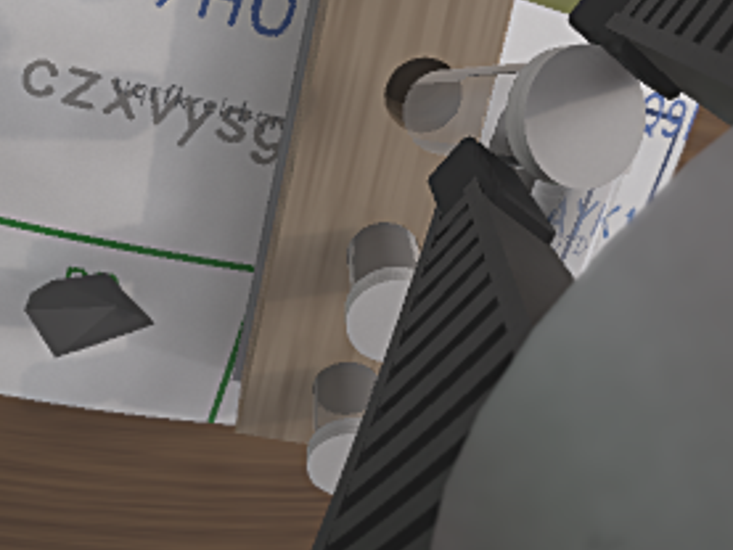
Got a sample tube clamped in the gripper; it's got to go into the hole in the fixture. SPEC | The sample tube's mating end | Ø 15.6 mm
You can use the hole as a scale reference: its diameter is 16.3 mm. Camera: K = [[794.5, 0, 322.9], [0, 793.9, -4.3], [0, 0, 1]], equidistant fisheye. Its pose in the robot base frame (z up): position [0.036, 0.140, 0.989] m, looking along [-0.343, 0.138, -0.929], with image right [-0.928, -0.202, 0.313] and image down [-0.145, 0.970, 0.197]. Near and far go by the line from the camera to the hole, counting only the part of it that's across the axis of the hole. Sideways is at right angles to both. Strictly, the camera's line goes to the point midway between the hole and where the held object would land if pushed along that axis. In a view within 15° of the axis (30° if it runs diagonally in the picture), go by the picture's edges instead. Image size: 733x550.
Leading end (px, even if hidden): [441, 112]
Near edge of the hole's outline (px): [405, 62]
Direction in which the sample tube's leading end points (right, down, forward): [-0.23, 0.12, 0.96]
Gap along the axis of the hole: 16.7 mm
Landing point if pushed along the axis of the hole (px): [428, 89]
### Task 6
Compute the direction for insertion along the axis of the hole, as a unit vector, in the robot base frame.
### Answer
[-0.30, 0.00, -0.95]
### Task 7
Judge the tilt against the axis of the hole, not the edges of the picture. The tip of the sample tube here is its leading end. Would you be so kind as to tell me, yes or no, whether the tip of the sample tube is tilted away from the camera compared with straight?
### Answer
Yes
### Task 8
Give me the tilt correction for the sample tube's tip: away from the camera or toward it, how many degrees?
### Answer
Toward the camera, 7.5°
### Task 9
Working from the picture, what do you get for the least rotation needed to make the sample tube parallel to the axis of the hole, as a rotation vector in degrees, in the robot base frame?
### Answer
[-17, 9, 5]
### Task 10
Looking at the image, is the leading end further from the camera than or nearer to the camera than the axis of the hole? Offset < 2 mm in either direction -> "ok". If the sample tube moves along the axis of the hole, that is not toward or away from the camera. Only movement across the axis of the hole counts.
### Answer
ok
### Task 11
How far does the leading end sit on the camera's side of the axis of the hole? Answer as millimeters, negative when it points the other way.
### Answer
0.7
